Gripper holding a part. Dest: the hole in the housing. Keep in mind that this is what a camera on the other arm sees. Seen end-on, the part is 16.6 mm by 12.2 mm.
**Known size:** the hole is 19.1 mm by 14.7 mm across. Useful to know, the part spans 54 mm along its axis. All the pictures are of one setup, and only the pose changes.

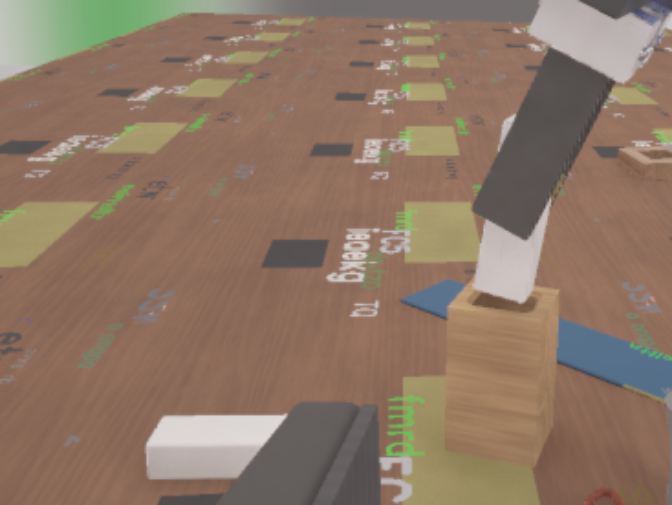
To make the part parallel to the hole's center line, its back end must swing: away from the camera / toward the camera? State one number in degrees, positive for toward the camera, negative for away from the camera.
-2
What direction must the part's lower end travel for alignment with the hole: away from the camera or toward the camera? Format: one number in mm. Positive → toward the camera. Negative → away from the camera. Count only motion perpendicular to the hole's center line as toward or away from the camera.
-3
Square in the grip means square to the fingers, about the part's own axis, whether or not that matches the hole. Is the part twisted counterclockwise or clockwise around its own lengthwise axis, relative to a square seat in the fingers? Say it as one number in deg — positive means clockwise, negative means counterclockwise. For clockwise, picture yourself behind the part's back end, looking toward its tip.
0
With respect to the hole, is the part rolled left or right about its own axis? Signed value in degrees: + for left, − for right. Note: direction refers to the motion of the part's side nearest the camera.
0
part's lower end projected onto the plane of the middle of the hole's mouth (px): (502, 302)
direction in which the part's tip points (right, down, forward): [-0.19, 0.95, 0.26]

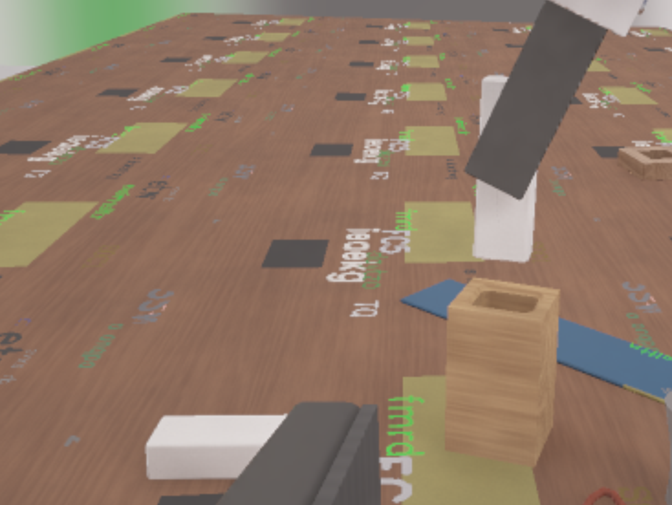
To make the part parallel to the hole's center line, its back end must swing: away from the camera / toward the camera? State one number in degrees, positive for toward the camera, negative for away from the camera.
3
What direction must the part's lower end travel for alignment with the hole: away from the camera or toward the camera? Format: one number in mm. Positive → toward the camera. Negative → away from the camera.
-3
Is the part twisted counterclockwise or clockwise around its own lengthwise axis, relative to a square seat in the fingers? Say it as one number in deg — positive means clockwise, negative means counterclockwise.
0
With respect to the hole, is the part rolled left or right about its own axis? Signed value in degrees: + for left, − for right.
-7
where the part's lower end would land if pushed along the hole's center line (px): (501, 302)
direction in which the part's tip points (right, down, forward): [-0.06, 0.98, 0.19]

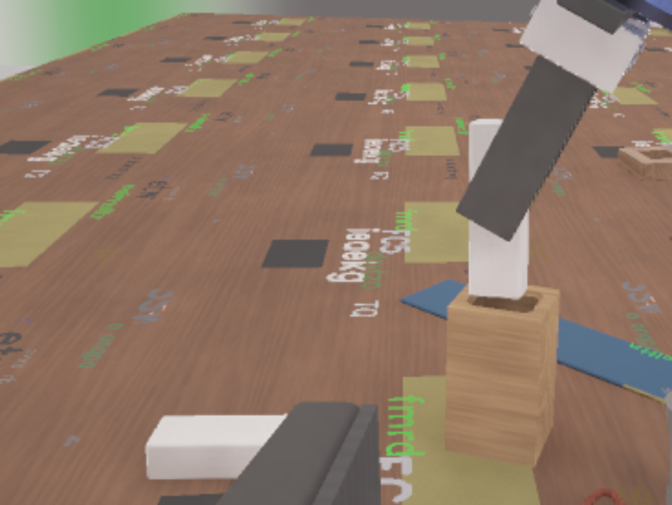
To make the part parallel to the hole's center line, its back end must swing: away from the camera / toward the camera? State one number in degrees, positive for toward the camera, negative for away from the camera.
7
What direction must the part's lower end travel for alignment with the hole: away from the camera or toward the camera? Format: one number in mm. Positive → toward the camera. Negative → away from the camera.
0
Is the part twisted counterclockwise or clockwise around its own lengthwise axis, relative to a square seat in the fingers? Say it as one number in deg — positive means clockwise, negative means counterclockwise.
0
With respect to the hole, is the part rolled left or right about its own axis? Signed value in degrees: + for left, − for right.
-4
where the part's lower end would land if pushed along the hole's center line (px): (498, 297)
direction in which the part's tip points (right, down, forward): [-0.02, 0.99, 0.13]

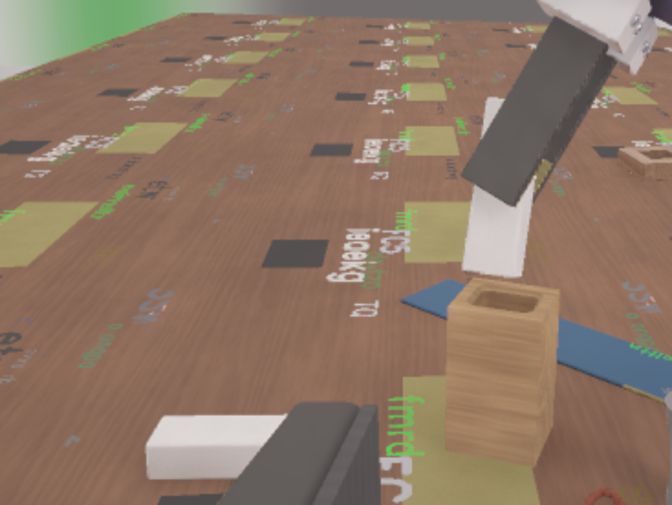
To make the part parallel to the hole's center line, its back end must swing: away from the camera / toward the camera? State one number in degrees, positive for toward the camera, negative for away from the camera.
19
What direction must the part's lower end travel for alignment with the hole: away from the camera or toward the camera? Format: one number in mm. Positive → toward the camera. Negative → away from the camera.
-2
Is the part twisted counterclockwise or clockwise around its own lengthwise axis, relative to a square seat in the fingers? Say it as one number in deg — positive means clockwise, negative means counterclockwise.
0
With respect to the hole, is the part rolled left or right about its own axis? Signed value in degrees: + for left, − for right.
0
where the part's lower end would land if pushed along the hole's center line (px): (490, 300)
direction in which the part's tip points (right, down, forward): [-0.14, 0.99, -0.10]

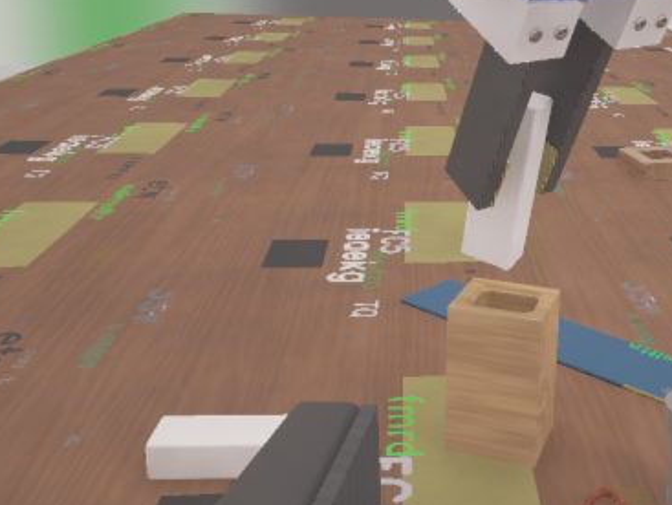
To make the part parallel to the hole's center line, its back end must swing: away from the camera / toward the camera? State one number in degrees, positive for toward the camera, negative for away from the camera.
-11
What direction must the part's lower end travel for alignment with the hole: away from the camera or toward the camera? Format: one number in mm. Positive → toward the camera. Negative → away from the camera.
2
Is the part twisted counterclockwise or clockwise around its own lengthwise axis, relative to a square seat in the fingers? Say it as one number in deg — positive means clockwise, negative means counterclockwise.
-29
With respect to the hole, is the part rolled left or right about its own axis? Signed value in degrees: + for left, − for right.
7
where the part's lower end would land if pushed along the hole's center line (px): (490, 294)
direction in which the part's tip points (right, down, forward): [-0.17, 0.89, 0.42]

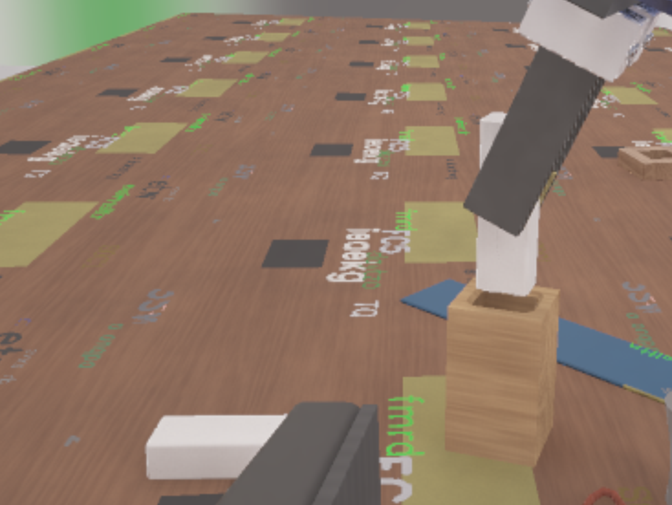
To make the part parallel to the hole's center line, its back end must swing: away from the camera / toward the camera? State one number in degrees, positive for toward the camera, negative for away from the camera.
0
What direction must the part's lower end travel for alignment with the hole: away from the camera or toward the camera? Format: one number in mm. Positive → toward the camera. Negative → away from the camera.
0
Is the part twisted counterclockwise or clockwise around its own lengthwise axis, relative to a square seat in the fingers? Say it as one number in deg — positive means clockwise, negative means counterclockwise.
0
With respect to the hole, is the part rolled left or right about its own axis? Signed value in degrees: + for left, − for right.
0
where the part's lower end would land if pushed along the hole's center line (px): (505, 298)
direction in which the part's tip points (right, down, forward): [-0.04, 0.97, 0.25]

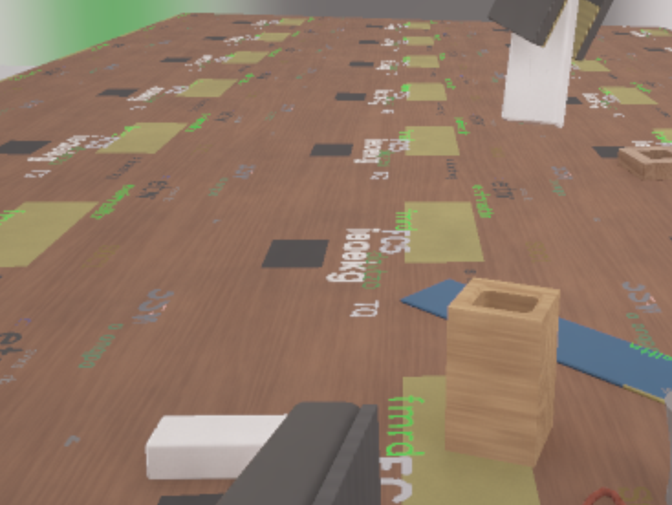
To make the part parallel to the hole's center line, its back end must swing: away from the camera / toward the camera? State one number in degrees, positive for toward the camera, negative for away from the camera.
16
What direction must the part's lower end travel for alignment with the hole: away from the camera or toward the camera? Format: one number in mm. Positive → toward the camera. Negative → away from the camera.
-4
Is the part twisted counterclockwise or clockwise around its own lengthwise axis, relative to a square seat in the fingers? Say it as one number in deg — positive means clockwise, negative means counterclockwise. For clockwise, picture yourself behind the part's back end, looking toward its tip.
-21
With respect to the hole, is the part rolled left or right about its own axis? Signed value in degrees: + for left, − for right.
-1
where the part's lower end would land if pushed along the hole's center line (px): (524, 303)
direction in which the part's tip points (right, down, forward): [-0.13, 0.99, -0.03]
